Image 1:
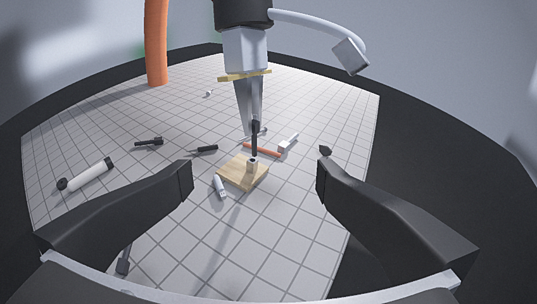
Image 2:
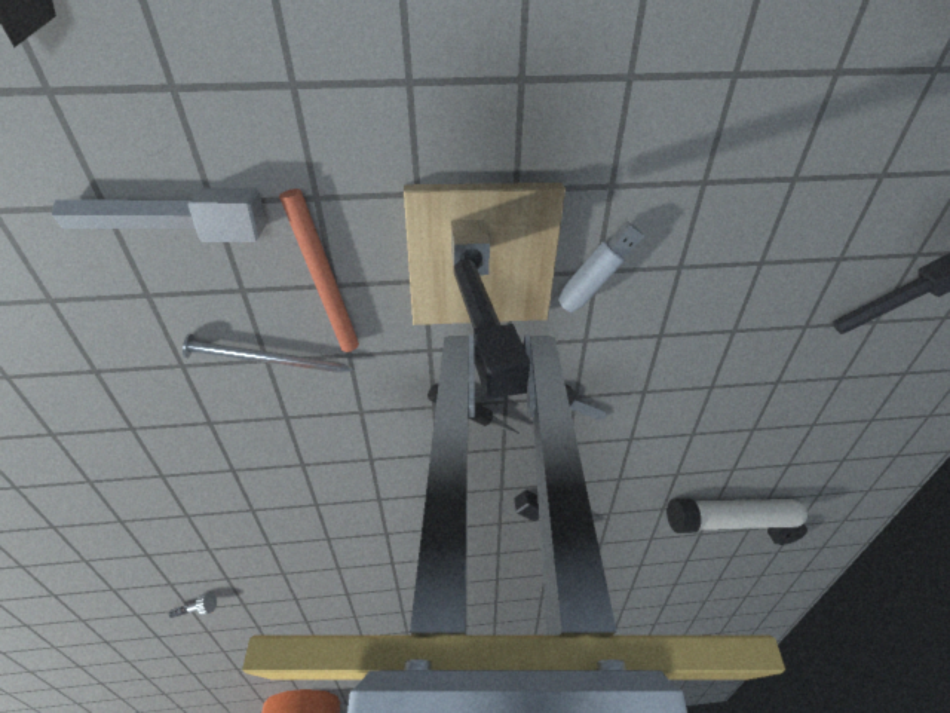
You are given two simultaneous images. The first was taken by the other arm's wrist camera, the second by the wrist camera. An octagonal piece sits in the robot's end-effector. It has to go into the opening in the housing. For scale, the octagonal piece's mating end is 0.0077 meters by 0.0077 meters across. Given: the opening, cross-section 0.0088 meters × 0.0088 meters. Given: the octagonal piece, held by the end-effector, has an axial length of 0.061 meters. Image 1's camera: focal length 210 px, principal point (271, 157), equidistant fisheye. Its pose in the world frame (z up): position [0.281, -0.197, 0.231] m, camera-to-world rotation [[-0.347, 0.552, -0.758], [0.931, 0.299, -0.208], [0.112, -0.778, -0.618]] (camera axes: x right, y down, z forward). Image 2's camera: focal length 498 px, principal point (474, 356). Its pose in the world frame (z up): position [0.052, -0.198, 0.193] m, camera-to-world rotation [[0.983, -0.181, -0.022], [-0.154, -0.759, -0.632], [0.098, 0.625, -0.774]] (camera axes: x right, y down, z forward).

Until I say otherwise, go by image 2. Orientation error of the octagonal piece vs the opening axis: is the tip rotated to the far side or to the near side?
Near side

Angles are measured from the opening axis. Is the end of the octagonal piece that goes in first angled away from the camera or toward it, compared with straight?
toward

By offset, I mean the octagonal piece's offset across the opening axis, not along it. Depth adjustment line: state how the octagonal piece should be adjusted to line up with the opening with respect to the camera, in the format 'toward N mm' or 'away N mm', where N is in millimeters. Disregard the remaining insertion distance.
away 1.3 mm

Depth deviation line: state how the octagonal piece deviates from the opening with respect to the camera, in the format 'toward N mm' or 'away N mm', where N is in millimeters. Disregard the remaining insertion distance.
toward 1.3 mm

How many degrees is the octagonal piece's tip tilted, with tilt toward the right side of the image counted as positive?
-6.3°

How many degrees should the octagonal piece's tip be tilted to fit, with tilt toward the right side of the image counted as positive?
6.3°

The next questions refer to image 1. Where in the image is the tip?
(254, 155)

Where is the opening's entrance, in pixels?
(252, 160)

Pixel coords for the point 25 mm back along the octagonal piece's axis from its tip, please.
(254, 142)

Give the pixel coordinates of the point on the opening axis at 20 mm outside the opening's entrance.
(253, 149)

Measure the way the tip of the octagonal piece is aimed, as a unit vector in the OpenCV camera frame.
[-0.04, 0.72, 0.69]

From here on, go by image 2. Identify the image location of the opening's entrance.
(471, 260)

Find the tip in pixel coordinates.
(464, 268)

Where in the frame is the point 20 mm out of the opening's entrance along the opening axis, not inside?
(477, 288)

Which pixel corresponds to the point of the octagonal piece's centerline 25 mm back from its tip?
(479, 308)

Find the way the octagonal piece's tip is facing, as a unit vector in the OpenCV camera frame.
[-0.21, -0.63, 0.75]

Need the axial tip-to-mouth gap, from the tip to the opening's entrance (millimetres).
7.7

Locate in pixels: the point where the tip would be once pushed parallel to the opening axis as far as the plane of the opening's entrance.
(462, 258)

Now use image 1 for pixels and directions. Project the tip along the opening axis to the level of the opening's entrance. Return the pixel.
(254, 159)

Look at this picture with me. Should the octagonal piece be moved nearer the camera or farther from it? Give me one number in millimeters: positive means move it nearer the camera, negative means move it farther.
+2.6 mm

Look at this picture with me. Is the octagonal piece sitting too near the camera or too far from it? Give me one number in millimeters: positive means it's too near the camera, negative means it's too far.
-2.6 mm

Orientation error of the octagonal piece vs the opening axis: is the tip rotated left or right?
Right

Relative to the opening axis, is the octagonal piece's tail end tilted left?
Yes
